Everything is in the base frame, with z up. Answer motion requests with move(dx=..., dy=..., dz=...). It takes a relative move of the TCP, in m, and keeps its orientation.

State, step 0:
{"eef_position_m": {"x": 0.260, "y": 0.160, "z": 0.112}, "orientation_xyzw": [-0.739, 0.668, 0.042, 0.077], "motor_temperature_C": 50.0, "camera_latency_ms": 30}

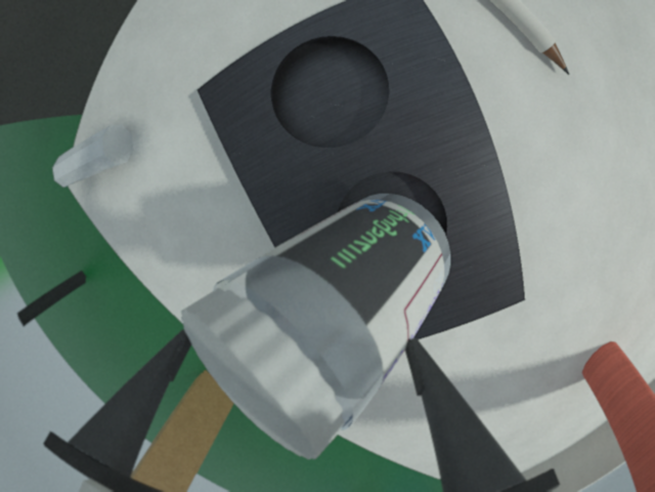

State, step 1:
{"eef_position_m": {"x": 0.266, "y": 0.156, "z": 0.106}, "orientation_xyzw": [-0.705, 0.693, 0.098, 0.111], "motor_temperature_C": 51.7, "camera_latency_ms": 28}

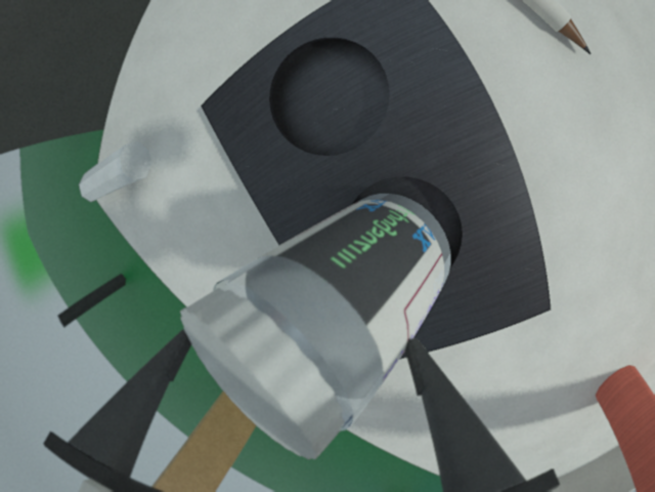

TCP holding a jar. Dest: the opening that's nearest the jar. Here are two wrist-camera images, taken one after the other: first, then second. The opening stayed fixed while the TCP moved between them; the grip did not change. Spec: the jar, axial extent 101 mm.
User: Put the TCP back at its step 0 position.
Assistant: move(dx=-0.006, dy=0.004, dz=0.006)
